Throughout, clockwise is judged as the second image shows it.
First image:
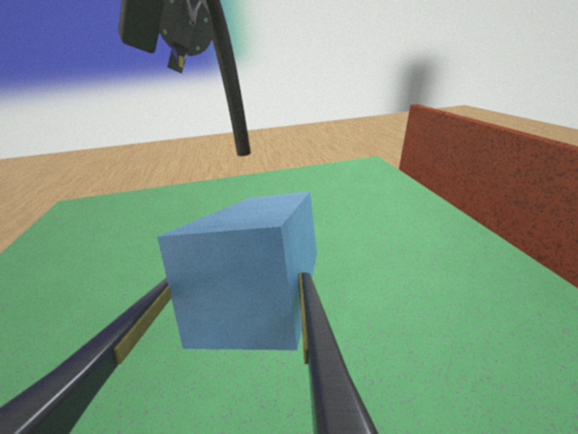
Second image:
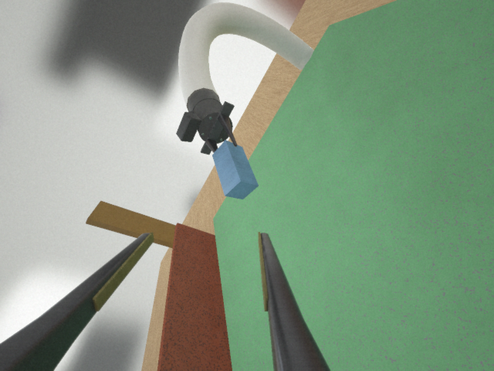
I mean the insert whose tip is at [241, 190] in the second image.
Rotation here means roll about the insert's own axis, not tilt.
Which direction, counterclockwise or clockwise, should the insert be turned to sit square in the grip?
counterclockwise
